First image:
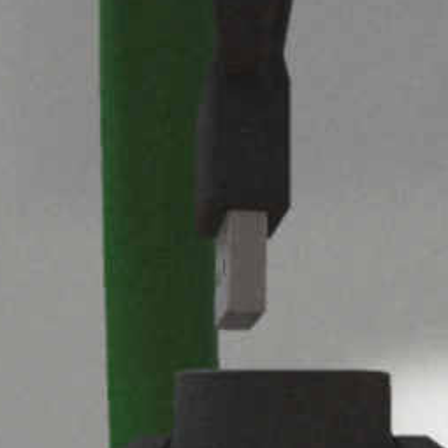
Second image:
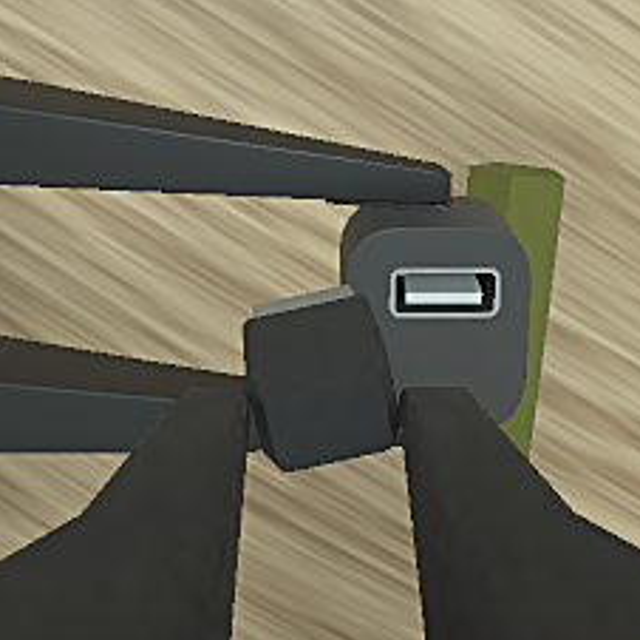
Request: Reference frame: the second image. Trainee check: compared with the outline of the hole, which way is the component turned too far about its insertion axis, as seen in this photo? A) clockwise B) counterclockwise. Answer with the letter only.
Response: B
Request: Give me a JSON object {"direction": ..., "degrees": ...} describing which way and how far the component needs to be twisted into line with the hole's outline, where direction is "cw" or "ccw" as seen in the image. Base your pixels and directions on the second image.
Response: {"direction": "cw", "degrees": 12}
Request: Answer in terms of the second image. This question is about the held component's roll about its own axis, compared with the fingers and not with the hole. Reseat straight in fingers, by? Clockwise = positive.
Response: +12°
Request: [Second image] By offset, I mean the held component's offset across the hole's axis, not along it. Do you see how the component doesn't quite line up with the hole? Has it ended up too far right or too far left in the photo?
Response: It's ended up too far left.
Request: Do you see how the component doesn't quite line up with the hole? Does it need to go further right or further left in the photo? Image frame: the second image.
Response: It needs to go further right.
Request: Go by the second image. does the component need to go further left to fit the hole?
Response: no
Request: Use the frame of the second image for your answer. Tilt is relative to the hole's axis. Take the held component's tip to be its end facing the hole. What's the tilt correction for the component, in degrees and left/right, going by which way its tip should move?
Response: 4° right
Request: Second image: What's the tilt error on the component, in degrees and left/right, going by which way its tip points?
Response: 4° left
